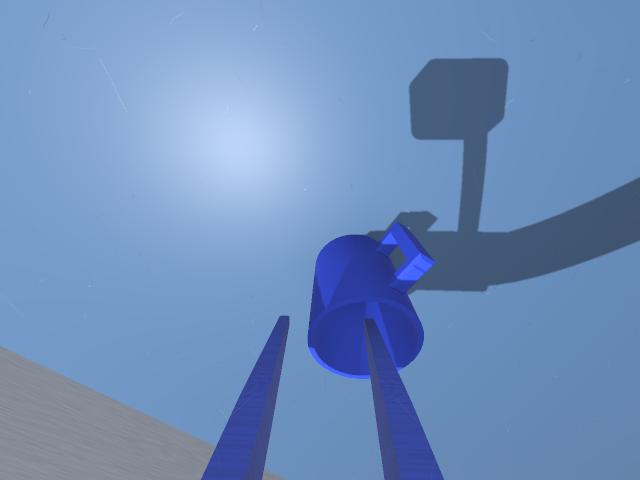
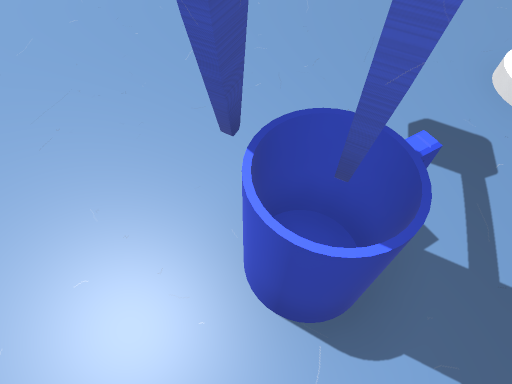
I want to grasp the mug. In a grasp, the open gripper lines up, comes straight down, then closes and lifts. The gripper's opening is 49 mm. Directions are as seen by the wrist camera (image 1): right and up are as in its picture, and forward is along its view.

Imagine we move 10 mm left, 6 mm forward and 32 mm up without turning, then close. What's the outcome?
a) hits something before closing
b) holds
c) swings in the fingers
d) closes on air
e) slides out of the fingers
a

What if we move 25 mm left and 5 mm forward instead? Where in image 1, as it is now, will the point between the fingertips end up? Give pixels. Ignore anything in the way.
(289, 317)

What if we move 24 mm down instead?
(325, 356)
